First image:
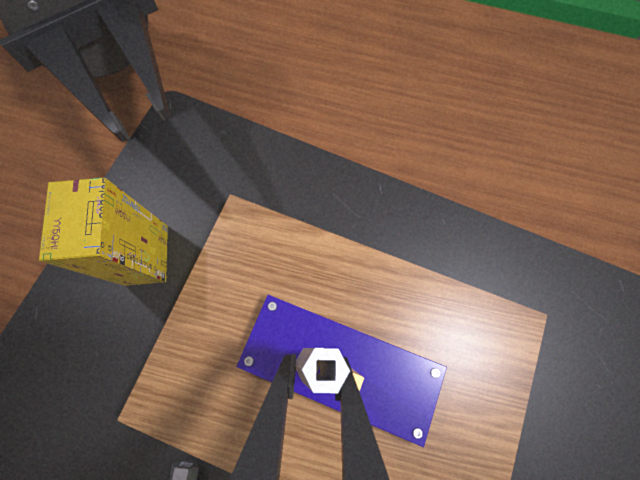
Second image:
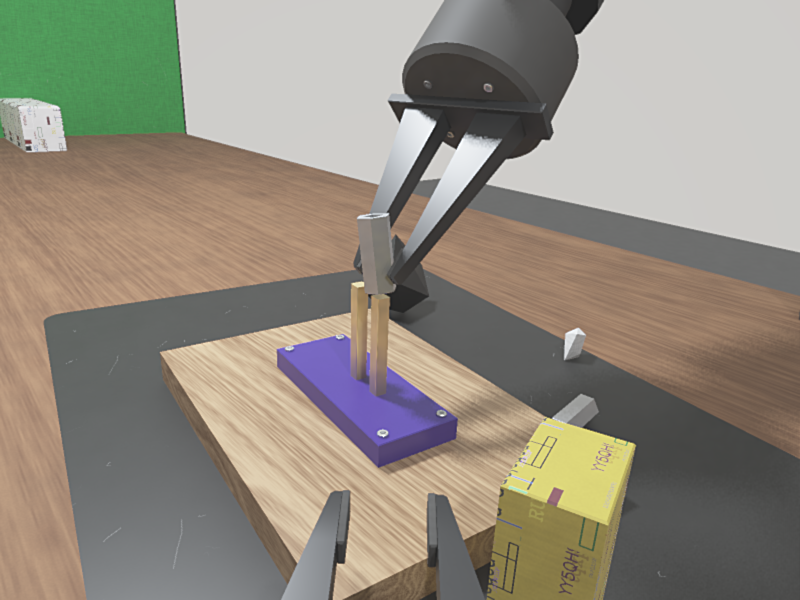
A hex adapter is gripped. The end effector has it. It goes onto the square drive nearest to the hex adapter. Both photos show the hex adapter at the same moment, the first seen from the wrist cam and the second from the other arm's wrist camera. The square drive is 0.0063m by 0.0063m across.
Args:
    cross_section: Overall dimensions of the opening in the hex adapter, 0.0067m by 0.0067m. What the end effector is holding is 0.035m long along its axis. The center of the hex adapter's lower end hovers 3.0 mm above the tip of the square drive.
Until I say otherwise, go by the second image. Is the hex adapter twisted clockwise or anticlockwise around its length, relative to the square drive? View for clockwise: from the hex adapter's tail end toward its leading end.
anticlockwise
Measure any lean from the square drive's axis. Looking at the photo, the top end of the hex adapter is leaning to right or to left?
left
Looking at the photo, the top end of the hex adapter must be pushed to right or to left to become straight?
right
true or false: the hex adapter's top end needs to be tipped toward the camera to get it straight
true
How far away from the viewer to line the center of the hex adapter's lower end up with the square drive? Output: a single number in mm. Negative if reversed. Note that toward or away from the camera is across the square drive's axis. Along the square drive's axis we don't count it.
0.0
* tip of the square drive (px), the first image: (312, 364)
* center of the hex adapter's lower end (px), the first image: (312, 364)
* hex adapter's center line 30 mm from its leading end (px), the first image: (323, 369)
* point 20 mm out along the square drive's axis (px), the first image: (311, 367)
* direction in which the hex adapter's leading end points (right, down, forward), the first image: [-0.15, 0.27, 0.95]
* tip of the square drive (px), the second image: (380, 296)
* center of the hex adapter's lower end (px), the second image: (380, 290)
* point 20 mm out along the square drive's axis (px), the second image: (381, 255)
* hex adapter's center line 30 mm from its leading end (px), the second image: (374, 226)
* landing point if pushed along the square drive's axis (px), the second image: (380, 296)
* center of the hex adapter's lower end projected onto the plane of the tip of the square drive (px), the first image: (312, 364)
